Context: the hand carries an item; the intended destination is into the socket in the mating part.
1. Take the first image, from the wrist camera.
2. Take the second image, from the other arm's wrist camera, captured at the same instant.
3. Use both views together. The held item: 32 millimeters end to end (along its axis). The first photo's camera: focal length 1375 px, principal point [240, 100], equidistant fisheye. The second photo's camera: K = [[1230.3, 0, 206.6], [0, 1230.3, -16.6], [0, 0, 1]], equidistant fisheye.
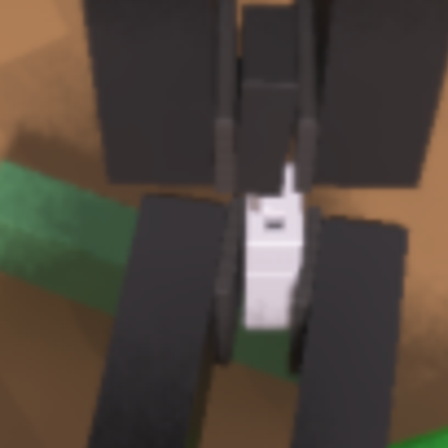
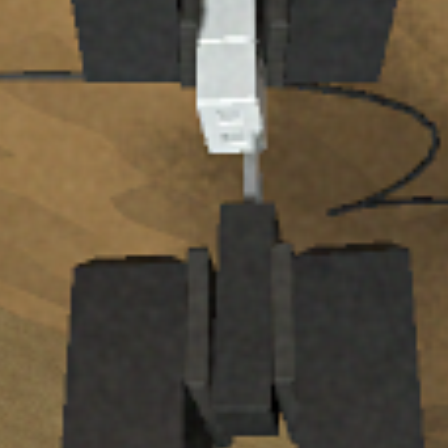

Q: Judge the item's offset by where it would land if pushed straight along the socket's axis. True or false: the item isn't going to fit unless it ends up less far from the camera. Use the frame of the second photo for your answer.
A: False
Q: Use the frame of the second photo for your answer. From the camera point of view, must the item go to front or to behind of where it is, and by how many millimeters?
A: To behind, 1.6 mm
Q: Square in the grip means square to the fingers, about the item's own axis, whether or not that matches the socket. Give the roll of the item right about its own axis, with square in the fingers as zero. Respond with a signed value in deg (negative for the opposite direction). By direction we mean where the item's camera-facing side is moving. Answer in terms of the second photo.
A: 0
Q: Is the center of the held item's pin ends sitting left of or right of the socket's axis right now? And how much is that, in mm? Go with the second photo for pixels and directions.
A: 2.6 mm right
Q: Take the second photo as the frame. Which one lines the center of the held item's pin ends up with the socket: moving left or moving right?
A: left
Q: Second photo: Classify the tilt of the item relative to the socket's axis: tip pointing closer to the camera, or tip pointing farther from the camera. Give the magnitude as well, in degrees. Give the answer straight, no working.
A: 2 degrees closer
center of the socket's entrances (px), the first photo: [274, 203]
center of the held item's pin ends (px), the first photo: [254, 189]
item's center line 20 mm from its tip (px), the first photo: [263, 102]
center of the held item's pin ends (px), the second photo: [254, 164]
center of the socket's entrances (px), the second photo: [232, 128]
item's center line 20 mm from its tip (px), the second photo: [249, 323]
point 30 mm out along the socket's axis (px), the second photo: [232, 360]
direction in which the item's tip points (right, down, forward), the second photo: [0.04, -0.80, 0.59]
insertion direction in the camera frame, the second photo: [0.01, -0.79, 0.61]
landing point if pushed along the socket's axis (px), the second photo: [253, 121]
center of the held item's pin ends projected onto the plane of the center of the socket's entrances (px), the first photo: [253, 211]
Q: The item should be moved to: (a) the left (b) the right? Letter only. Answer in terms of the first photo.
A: b
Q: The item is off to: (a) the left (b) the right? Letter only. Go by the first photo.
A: a
